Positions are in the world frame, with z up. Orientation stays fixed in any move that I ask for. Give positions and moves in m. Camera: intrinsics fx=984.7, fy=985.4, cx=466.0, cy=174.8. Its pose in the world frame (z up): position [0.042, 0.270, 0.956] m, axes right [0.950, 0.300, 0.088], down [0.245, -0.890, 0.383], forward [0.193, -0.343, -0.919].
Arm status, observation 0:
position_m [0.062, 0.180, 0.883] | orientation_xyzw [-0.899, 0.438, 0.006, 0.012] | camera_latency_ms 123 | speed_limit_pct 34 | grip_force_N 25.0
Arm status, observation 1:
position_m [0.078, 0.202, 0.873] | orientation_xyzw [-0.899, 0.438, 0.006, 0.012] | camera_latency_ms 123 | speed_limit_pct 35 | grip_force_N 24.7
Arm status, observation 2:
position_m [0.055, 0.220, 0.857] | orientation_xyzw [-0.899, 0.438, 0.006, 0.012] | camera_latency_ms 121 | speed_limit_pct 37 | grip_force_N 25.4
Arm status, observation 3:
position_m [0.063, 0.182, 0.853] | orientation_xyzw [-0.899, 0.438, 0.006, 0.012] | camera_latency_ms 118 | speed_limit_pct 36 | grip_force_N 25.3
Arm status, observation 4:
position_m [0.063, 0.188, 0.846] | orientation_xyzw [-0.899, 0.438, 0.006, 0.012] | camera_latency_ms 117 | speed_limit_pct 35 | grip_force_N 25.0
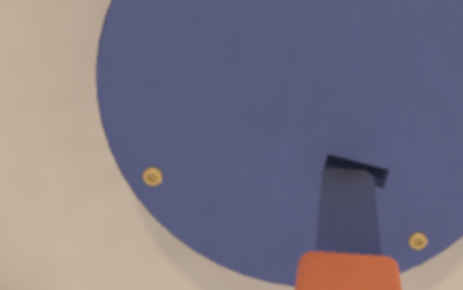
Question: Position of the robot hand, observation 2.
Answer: [0.055, 0.220, 0.857]
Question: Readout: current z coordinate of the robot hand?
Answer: 0.846 m
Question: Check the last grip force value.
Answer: 25.0 N
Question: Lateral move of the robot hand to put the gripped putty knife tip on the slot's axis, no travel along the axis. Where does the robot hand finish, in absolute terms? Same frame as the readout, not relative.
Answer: [0.065, 0.188, 0.846]
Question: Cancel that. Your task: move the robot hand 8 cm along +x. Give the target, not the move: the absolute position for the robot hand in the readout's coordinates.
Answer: [0.143, 0.188, 0.846]
